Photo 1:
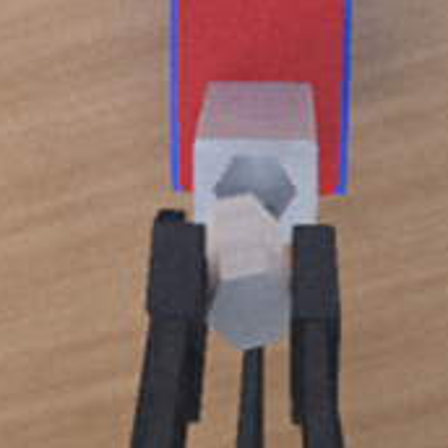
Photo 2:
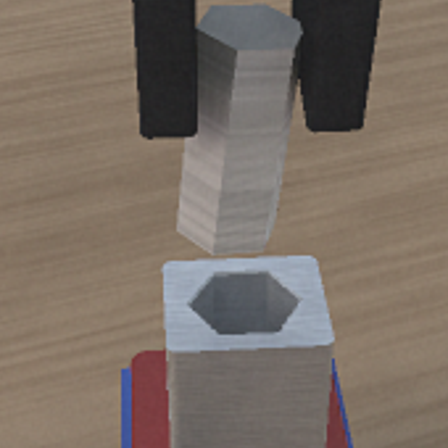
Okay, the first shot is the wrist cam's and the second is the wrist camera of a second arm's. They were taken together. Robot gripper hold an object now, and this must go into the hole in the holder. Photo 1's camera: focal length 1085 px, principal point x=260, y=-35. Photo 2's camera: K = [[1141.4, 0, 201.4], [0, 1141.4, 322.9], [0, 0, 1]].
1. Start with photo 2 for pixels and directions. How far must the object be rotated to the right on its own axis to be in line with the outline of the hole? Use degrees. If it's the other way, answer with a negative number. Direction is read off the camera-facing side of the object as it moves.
-11

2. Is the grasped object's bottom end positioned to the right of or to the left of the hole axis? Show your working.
Tip at x=226, y=227, hole at x=244, y=301
Gap along the axis ≈ 12.6 mm
Pushed straight in, it lands at x=226, y=306
Its miss has a component of 18.6 px to the left
Scale that way ≈ 7.63 px/mm
Offset = 18.6 / 7.63 = 2.4 mm
Answer: left

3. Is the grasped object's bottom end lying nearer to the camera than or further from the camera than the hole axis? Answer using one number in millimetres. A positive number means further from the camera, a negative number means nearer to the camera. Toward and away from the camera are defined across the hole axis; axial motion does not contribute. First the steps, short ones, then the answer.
Photo 2: tip at x=226, y=227, hole at x=244, y=301
Photo 1: tip at x=238, y=227, hole at x=255, y=191
Let g be the gap along the axis, d the offset away from photo 2's camera, and s the offset to the right in photo 2
s ≈ -2.4 mm
In photo 2 it looks 9.2 mm out along the axis: 0.78 g + 0.62 d + 0.01 s = 9.2
In photo 1 it looks 5.9 mm out along the axis: 0.39 g - 0.92 d + 0.04 s = 5.9
Solving: g = 12.7 mm, d = -1.1 mm
Answer: -1.1

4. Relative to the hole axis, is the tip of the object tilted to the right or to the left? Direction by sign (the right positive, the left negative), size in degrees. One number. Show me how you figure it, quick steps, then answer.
Tip at x=226, y=227
20 mm back along its center line: x=244, y=81
If it were straight, that would be at x=226, y=80
The difference has a component of 18.7 px to the right
At about 8.88 px/mm, that's 18.7 / 8.88 = 2.1 mm
Its rear end leans asin(2.1 / 20) = 6° that way, so its tip points to the left
Answer: -6
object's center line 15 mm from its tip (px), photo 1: x=244, y=271
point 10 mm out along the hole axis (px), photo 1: x=253, y=216
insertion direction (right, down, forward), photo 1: [0.02, -0.19, 0.98]
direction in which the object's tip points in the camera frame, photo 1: [-0.09, -0.20, 0.98]
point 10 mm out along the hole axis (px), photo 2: x=245, y=239
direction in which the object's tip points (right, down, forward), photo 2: [-0.09, 0.77, 0.63]
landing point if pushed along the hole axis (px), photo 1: x=240, y=196
